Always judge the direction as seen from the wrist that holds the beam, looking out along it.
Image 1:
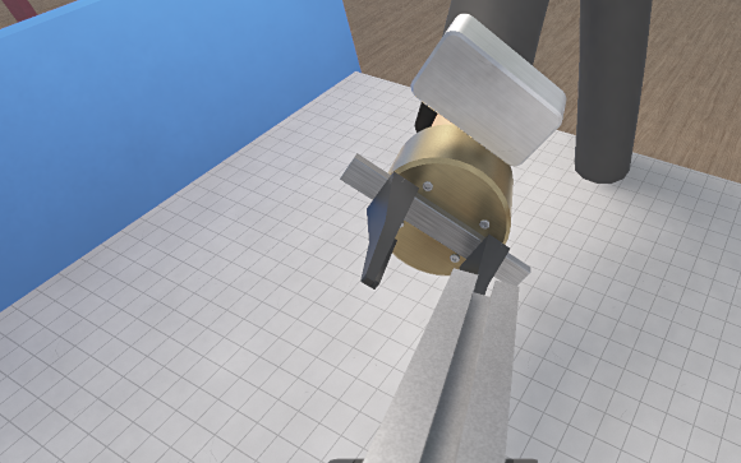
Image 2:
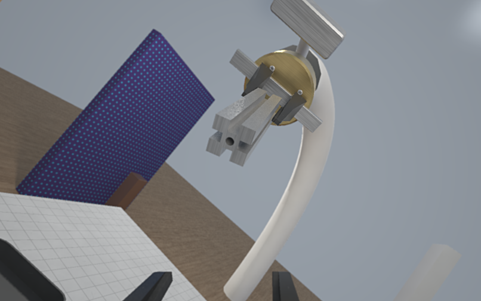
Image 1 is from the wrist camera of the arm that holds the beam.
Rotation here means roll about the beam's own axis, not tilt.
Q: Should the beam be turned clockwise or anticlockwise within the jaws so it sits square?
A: anticlockwise
